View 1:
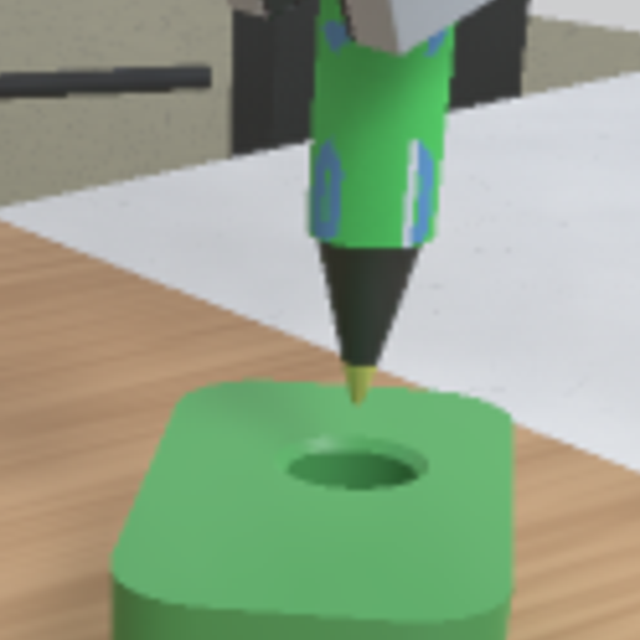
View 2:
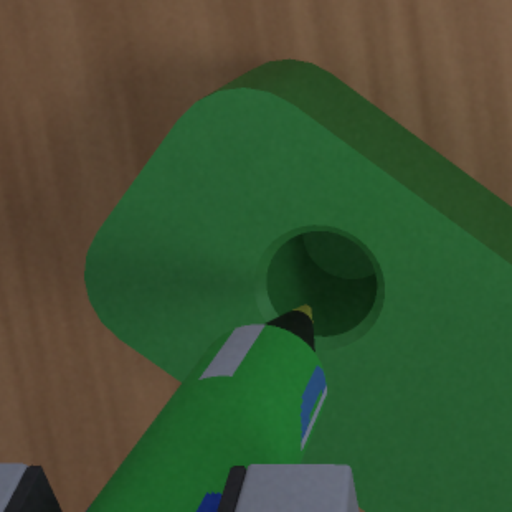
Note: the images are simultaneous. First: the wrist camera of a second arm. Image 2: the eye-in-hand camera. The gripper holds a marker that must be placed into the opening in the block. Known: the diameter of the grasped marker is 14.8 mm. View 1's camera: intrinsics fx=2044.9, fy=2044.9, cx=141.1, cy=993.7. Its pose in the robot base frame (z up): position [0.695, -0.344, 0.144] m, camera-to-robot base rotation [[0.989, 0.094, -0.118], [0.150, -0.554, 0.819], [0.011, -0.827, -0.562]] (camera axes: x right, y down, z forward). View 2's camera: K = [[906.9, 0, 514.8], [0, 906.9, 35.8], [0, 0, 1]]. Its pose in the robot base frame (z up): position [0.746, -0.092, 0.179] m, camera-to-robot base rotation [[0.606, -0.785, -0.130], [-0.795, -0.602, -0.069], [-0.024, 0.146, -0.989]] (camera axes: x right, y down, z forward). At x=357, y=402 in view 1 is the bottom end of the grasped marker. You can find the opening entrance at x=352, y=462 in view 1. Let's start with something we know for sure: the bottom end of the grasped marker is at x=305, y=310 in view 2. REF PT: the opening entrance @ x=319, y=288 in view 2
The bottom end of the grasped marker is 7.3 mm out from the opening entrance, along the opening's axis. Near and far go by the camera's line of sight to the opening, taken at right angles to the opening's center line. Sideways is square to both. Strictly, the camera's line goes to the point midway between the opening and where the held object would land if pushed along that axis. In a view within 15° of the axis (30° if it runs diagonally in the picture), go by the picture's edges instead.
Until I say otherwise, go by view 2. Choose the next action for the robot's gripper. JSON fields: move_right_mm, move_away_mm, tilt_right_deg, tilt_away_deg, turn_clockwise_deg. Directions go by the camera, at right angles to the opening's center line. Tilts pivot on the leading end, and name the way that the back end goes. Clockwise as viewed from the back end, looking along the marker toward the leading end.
{"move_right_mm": 0.2, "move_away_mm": 0.1, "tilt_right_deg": 0, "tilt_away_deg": 0, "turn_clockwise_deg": 0}
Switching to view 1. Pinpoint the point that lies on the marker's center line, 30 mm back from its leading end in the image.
x=377, y=135
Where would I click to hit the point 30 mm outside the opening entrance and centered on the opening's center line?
x=370, y=204
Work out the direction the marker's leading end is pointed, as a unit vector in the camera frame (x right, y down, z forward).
[-0.02, 0.83, 0.56]
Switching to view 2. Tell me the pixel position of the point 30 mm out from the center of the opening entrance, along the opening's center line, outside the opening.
x=253, y=404
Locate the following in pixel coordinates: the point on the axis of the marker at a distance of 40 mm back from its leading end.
x=193, y=504
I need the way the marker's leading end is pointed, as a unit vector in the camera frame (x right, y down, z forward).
[0.02, -0.14, 0.99]
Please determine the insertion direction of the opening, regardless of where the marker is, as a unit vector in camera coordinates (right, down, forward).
[0.02, -0.15, 0.99]
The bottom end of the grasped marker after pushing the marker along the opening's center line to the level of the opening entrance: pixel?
x=318, y=287
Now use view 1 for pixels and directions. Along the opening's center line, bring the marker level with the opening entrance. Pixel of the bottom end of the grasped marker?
x=352, y=461
